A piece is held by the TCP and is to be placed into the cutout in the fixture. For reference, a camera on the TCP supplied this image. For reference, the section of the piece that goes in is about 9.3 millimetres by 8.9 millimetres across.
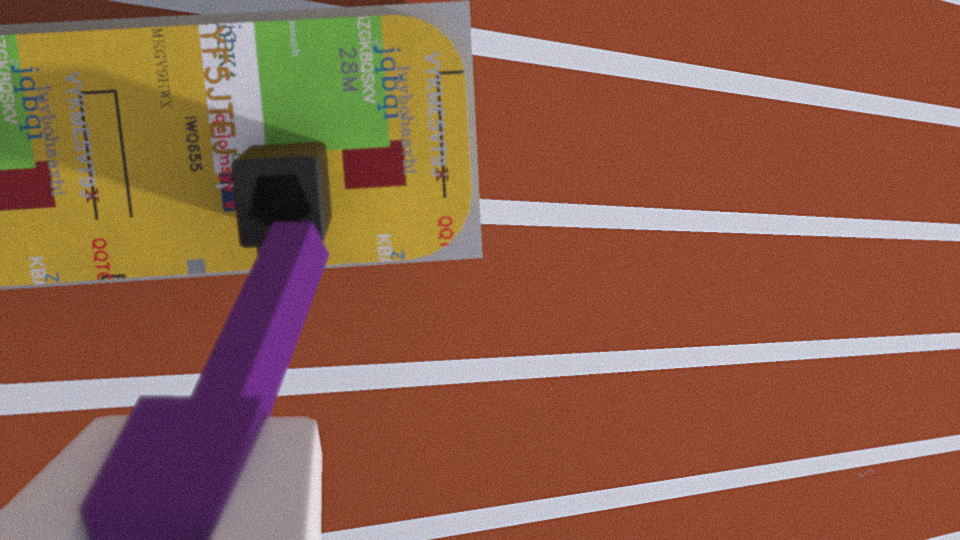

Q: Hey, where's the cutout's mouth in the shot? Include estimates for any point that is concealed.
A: [278, 202]

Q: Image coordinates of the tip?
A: [296, 245]

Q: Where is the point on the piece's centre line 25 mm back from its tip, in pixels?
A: [253, 347]

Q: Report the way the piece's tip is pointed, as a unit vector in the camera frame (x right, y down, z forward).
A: [0.07, -0.53, 0.85]

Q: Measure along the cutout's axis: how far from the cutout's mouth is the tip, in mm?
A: Can't tell exactly when looking along the axis: probably 0 to 17 mm. A side view would help.

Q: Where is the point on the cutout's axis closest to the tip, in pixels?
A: [275, 207]

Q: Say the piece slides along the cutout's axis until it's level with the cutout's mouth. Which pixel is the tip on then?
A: [299, 239]

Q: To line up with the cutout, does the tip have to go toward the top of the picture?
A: yes

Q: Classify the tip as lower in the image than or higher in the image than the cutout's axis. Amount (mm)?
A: 5.7 mm lower

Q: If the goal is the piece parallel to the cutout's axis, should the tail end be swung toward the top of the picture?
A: yes

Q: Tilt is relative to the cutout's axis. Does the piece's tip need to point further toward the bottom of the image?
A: Yes

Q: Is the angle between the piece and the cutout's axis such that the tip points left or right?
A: right

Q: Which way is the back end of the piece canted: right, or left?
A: It's canted left.

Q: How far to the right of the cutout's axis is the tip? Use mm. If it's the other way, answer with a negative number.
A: +2.9

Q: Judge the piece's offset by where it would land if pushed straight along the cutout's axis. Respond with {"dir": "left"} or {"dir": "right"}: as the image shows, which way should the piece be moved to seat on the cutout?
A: {"dir": "left"}

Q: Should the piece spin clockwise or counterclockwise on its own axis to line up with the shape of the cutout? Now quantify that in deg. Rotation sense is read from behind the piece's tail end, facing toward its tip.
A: 0.0 deg
